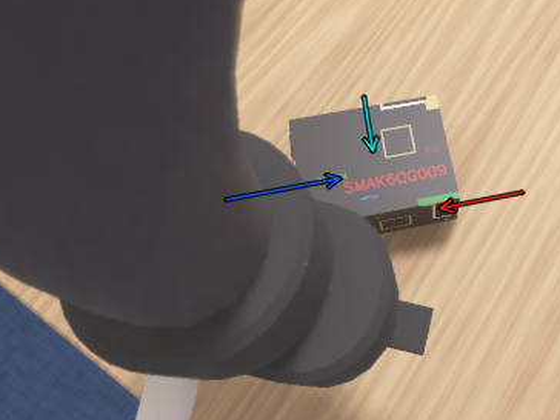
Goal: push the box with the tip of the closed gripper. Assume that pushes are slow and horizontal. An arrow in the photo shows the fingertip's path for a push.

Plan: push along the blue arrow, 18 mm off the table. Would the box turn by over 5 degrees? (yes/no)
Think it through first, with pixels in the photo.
The push goes from (226, 199) to (339, 178).
In the photo, it goes mostly right.
The center of mass is at (374, 170).
The push's line passes through the center of mass.
Pushing right, through the center of mass, slides it with almost no turn.
Answer: no
